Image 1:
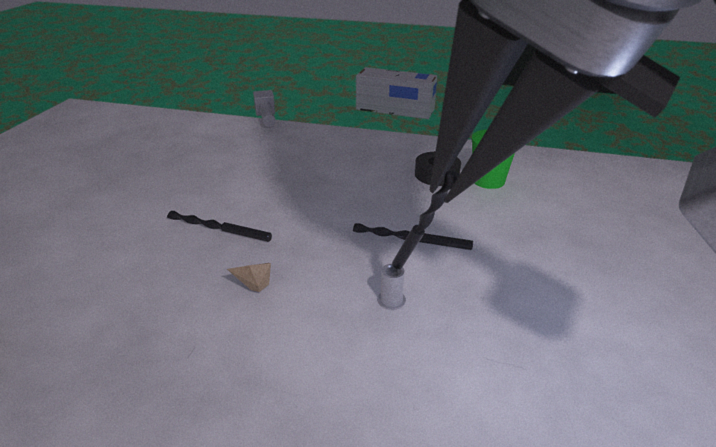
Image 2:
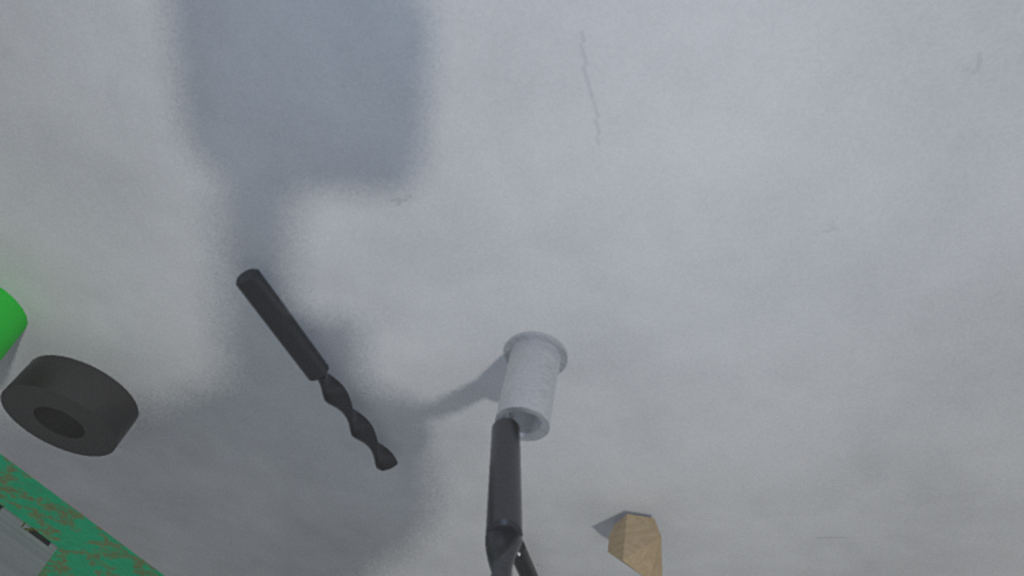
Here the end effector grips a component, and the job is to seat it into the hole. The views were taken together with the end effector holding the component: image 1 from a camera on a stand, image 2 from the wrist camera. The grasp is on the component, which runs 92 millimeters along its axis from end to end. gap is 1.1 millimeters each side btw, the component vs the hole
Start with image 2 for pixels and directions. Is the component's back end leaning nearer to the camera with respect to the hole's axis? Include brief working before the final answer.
If it were straight, the component would be seen about 55° from end-on
It's seen about 31° from end-on
Its back end leans 55 - 31 = 24° nearer to the camera, so its leading end points further from the camera
Final answer: Yes

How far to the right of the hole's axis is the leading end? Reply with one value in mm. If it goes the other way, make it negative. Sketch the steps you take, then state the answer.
Leading end at x=505, y=428, hole at x=522, y=424
Gap along the axis ≈ 2.5 mm
Pushed straight in, it lands at x=507, y=420
Its miss has a component of 15.1 px to the left
Scale that way ≈ 3.82 px/mm
Offset = 15.1 / 3.82 = 4.0 mm
Final answer: -4.0

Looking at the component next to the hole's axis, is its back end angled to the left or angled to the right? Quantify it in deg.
Right, 6°
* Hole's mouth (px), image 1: x=393, y=270
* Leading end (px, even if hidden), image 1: x=397, y=264
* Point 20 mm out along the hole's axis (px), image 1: x=394, y=245
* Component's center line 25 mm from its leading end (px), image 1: x=409, y=244
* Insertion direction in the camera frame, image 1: [0.00, 0.83, 0.56]
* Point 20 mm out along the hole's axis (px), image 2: x=508, y=492
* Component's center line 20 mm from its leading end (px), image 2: x=505, y=474
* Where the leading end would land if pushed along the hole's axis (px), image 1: x=397, y=267

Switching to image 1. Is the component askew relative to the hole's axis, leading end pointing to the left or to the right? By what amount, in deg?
Left, 16°

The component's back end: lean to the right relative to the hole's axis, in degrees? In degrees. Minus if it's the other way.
16

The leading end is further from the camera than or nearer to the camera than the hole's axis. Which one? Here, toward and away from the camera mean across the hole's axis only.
Further

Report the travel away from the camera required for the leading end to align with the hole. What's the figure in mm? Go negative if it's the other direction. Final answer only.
-3.1
